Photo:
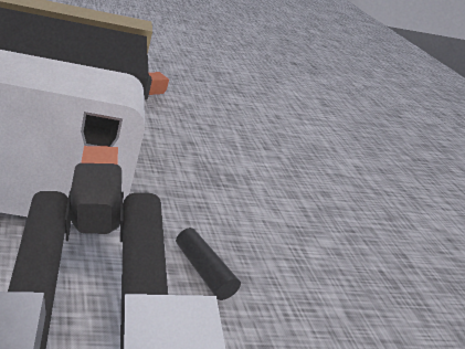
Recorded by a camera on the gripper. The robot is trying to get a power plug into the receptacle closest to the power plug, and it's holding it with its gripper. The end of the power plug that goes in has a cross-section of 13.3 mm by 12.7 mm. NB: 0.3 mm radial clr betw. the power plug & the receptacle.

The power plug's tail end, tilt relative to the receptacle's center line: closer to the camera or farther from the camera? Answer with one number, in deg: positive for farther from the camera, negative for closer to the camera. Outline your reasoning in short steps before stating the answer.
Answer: Tip at (101, 160)
30 mm back along its center line: (96, 205)
If it were straight, that would be at (97, 204)
The difference has a component of 0.9 px farther from the camera
At about 2.35 px/mm, that's 0.9 / 2.35 = 0.4 mm
Its tail end leans asin(0.4 / 30) = 1° that way, so its tip points closer to the camera
Answer: 1
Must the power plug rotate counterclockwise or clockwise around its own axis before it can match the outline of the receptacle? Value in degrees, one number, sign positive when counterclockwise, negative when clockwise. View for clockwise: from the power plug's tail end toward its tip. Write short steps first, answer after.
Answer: Across its tip, its midline runs from (84, 159) to (118, 160)
Matched to the receptacle, that would run from (84, 157) to (118, 163)
So it's rolled about 10° counterclockwise
Answer: -10
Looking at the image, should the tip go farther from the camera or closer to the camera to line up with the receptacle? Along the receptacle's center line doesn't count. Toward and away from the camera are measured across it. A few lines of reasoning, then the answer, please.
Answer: Tip at (101, 160), receptacle at (100, 131)
Gap along the axis ≈ 18.4 mm
Pushed straight in, it lands at (103, 137)
Its miss has a component of 5.7 px farther from the camera
Scale that way ≈ 2.13 px/mm
Offset = 5.7 / 2.13 = 2.7 mm
Answer: closer
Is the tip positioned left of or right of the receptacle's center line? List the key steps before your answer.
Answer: Tip at (101, 160), receptacle at (100, 131)
Gap along the axis ≈ 18.4 mm
Pushed straight in, it lands at (103, 137)
Its miss has a component of 3.7 px right
Scale that way ≈ 2.4 px/mm
Offset = 3.7 / 2.4 = 1.5 mm
Answer: right
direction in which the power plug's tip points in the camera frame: [0.03, -0.59, 0.81]
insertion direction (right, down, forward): [0.02, -0.58, 0.81]
